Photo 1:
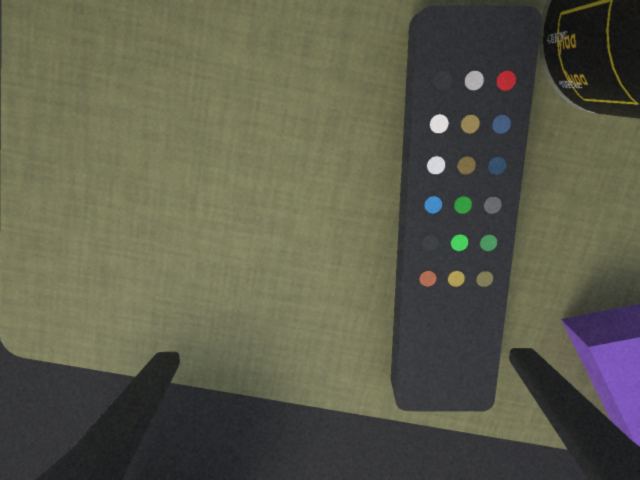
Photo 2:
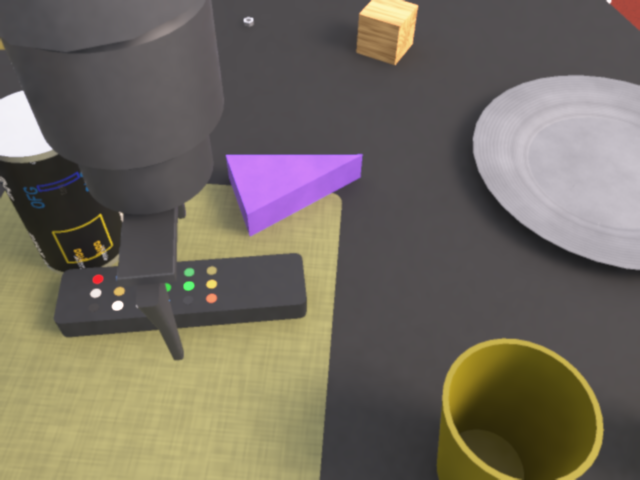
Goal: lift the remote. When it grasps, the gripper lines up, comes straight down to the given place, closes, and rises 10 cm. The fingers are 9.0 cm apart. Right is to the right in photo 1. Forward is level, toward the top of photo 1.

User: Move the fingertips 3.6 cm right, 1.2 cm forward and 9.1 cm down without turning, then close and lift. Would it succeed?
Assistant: Yes.

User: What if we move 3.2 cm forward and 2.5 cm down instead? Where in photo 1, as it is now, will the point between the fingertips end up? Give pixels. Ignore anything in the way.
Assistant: [343, 220]

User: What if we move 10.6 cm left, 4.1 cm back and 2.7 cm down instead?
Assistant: [35, 420]

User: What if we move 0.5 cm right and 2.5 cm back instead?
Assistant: [358, 432]

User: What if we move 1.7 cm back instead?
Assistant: [343, 410]
